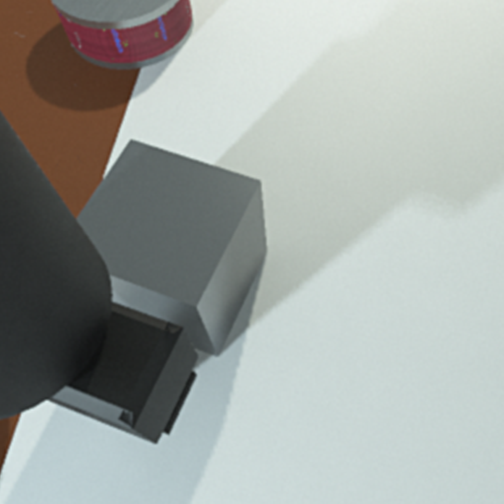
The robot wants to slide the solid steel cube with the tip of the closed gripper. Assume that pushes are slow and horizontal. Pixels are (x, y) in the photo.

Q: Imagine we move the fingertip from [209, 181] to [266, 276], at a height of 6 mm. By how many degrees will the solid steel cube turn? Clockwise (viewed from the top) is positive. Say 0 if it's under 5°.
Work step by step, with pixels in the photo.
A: In the photo, it goes mostly down.
The center of mass is at [176, 252]. Projected to the push's height, it's at [186, 276].
The push's line passes right of the center of mass.
Pushing down, right of the center of mass, turns it clockwise.
Answer: 26
